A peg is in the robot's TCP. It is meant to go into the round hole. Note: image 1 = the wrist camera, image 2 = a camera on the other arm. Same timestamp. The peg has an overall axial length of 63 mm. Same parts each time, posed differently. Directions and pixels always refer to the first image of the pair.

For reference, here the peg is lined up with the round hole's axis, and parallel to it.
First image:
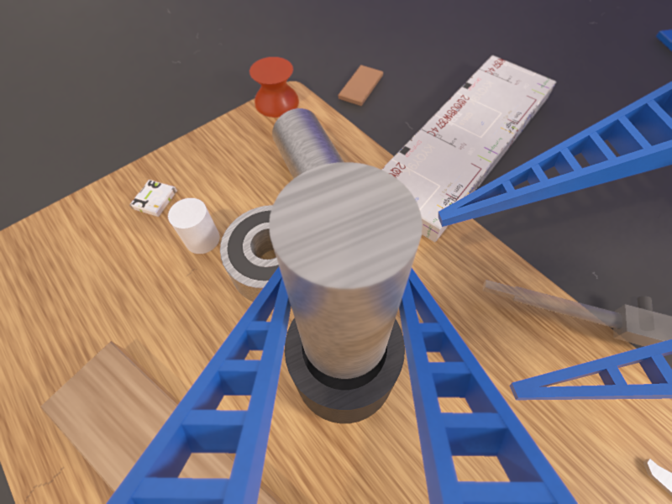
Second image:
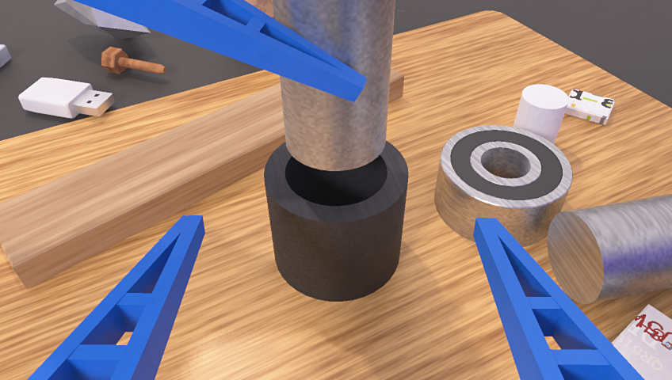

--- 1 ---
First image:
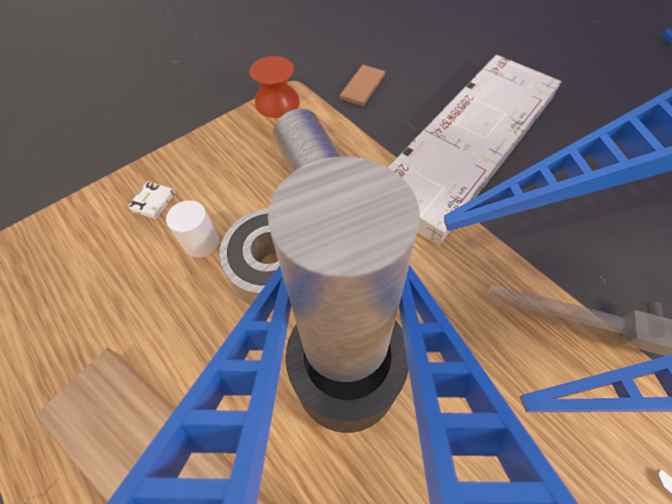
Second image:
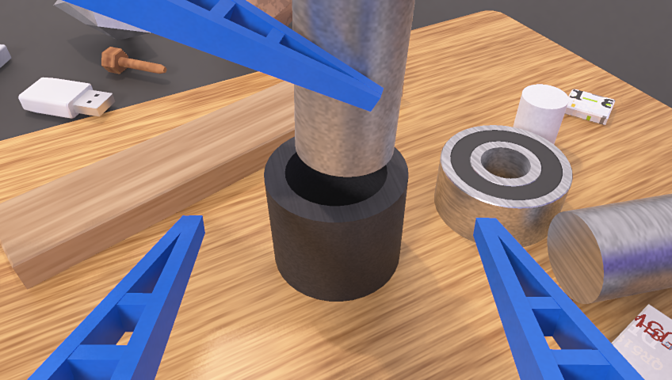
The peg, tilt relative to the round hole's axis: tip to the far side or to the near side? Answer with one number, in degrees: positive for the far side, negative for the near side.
-3
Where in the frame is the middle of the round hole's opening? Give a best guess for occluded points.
(347, 353)

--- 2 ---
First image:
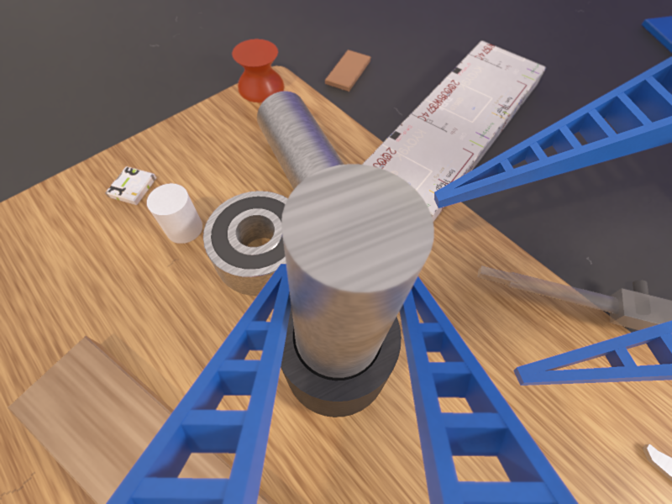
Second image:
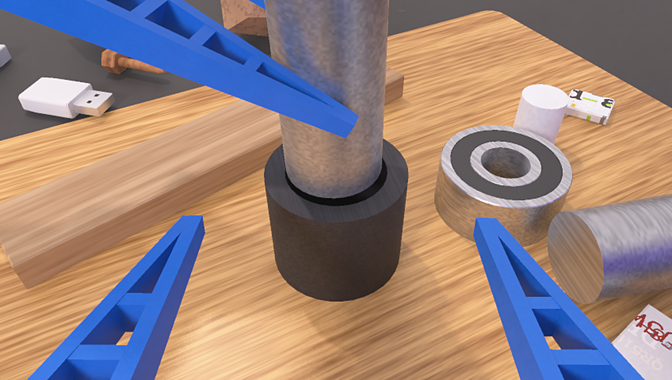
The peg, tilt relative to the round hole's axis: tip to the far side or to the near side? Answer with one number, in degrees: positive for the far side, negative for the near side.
0
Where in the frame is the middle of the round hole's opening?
(337, 334)

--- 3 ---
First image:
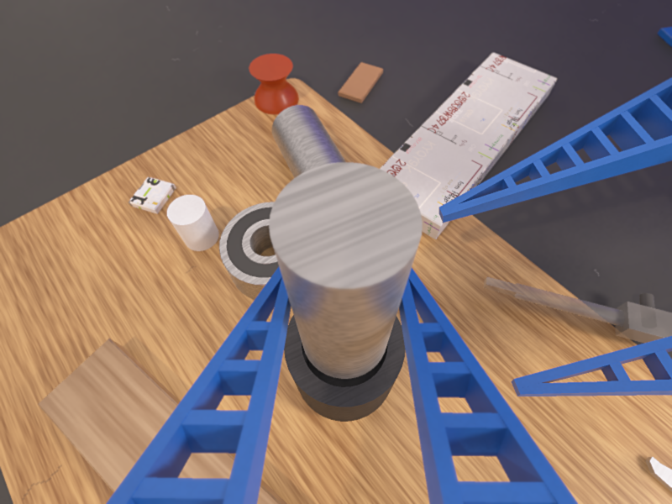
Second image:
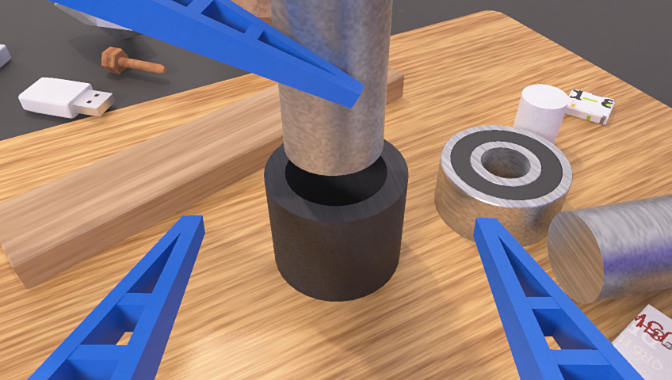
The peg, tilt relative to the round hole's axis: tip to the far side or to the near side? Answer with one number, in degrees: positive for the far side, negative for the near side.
0
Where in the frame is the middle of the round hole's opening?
(344, 342)

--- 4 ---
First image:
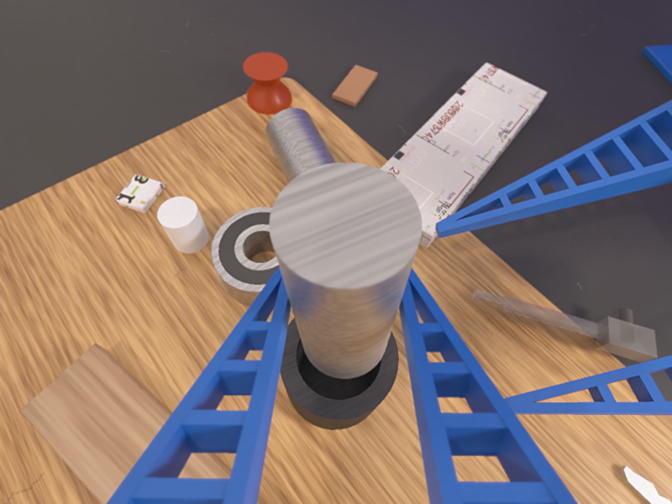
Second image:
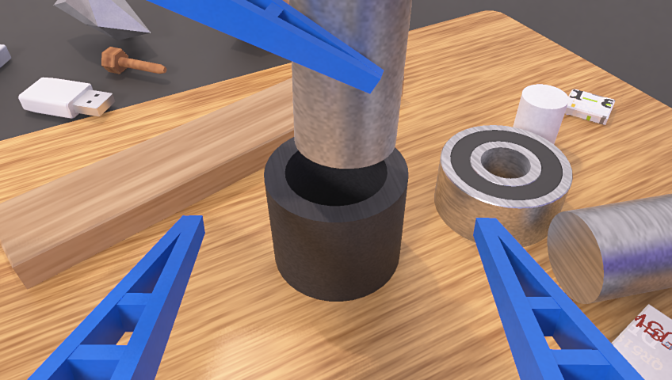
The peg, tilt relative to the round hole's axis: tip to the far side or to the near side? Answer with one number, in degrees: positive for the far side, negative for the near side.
0
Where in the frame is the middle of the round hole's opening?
(339, 354)
